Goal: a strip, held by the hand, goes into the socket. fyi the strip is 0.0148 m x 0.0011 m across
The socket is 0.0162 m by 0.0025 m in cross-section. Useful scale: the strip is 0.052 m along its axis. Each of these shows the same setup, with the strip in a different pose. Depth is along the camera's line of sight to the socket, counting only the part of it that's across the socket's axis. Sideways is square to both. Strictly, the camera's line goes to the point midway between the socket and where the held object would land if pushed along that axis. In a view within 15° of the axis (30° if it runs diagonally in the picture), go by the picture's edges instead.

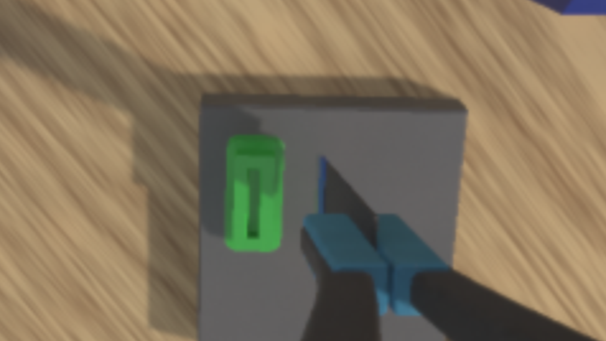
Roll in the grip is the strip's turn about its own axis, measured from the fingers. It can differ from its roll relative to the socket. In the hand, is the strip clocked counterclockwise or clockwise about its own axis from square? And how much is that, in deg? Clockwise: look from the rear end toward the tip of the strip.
0 degrees
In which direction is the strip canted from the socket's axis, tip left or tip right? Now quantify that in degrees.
Left, 7 degrees
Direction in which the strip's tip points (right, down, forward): [0.00, -0.20, 0.98]

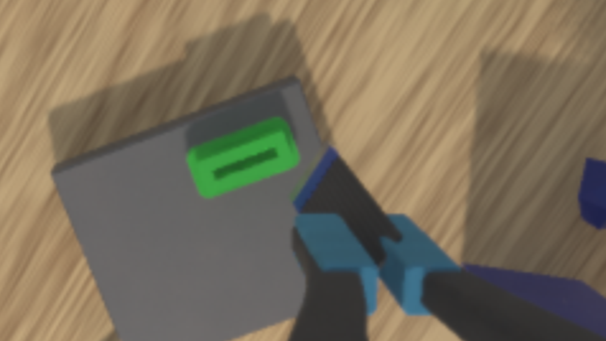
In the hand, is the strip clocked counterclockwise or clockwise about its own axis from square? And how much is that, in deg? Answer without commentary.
Clockwise, 30 degrees
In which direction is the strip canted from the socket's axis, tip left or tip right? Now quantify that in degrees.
Left, 3 degrees
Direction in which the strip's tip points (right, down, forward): [-0.05, -0.31, 0.95]

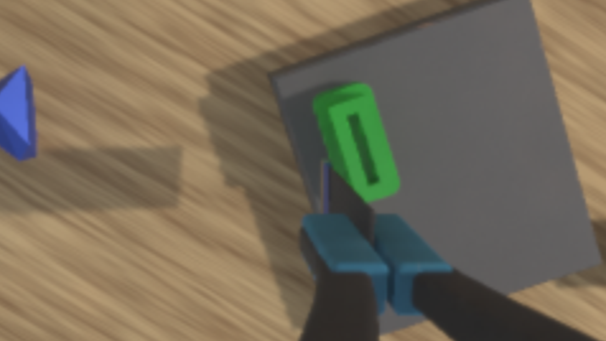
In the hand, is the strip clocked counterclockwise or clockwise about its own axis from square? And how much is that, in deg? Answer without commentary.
Counterclockwise, 1 degree
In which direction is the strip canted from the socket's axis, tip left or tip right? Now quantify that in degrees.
Right, 1 degree
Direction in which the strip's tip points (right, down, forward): [0.03, -0.16, 0.99]

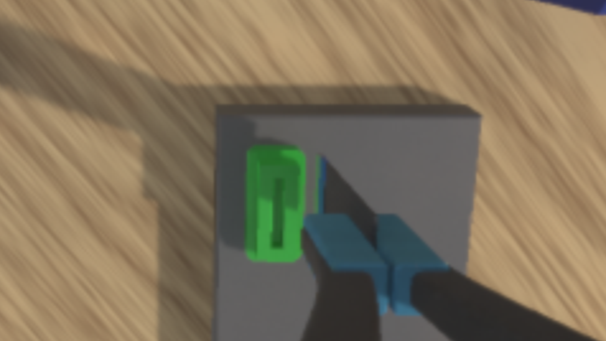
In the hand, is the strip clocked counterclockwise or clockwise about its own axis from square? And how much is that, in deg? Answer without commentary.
0 degrees
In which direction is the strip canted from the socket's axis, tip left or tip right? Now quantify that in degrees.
Left, 2 degrees
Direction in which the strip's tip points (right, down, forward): [0.00, -0.20, 0.98]

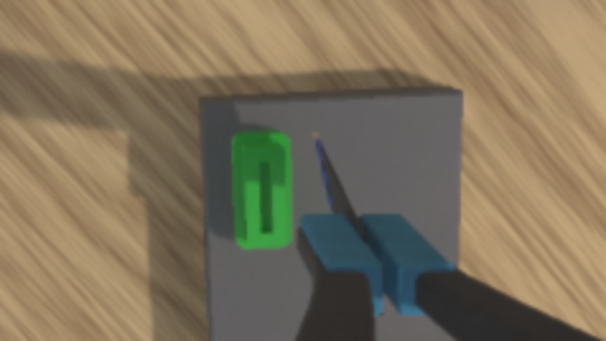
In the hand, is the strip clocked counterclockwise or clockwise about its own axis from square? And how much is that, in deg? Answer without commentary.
Counterclockwise, 15 degrees
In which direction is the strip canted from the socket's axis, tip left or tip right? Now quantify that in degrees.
0 degrees
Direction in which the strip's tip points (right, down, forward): [0.01, -0.35, 0.94]

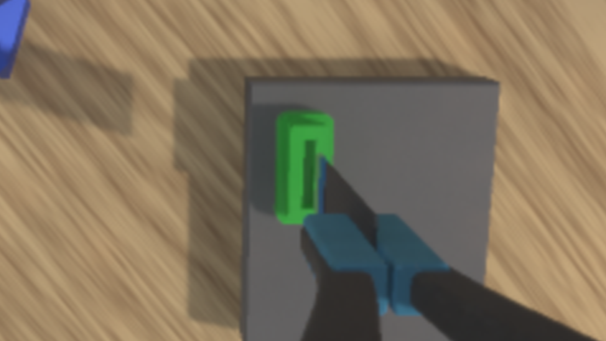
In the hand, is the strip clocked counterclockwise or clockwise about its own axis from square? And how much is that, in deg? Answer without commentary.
0 degrees
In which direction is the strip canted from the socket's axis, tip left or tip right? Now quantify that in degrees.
0 degrees
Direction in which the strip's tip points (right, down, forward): [0.00, -0.20, 0.98]

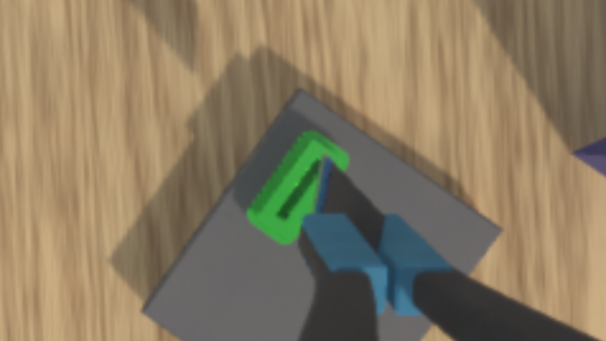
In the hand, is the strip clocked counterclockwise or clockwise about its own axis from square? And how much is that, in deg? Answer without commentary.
Clockwise, 8 degrees
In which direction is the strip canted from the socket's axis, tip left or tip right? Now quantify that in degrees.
Left, 3 degrees
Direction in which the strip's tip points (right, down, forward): [0.00, -0.20, 0.98]
